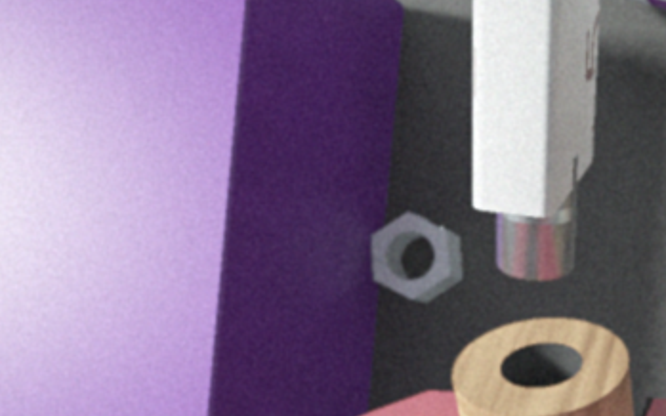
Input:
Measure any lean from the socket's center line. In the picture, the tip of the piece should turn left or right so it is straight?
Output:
right
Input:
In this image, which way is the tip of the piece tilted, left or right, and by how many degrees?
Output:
Left, 8 degrees
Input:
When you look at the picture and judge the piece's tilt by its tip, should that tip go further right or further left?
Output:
The tip should go further right.
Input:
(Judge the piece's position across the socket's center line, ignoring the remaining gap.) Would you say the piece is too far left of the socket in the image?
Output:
No
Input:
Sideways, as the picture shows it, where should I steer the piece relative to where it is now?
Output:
Further left
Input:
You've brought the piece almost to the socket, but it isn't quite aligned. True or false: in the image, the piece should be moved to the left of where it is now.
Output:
True
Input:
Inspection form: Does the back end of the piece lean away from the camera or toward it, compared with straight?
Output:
The back end leans 8° away from the camera.
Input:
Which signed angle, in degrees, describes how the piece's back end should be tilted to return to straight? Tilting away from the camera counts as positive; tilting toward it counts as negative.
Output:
-8°
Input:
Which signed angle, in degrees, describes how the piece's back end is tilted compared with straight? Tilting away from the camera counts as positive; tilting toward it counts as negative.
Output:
+8°
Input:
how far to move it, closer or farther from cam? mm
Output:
closer, 1 mm
